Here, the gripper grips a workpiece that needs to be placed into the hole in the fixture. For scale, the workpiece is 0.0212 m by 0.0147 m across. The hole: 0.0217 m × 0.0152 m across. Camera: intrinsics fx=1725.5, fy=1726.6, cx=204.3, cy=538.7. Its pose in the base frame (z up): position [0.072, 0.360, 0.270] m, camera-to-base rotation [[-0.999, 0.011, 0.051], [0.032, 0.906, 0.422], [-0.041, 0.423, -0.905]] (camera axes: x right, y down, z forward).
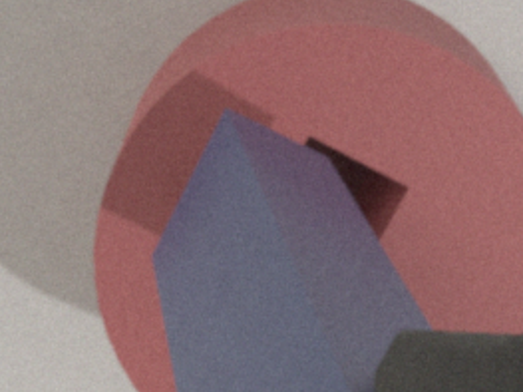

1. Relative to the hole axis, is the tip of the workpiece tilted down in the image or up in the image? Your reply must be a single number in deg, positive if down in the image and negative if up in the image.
-1
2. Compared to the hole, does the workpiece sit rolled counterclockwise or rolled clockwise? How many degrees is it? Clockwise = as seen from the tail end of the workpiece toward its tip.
0°
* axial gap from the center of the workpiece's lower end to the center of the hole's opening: 10.4 mm
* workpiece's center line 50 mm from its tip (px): x=286, y=335
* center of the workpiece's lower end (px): x=238, y=207
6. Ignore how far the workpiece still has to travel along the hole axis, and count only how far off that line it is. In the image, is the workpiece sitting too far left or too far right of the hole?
Left
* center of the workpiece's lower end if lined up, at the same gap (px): x=322, y=253
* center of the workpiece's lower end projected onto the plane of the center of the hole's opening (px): x=240, y=187
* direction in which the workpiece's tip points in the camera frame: [-0.08, -0.44, 0.90]
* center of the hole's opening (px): x=320, y=232
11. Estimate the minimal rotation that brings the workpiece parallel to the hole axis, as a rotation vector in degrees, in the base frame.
[1, 7, 0]
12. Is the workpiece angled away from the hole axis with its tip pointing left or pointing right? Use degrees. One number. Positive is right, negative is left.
-7
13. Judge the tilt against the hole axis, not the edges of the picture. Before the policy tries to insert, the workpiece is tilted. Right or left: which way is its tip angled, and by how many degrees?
Left, 7 degrees
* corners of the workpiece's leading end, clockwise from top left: x=225, y=106, x=327, y=157, x=251, y=302, x=151, y=255
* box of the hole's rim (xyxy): [233, 135, 409, 326]
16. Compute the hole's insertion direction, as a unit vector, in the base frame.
[0.00, 0.00, -1.00]
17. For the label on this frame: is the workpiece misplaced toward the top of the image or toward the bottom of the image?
Top
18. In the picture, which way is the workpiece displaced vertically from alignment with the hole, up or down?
Up
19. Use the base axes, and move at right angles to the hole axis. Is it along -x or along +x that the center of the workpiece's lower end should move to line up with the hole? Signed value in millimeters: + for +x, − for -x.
-10.6
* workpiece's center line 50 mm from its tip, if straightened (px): x=227, y=328
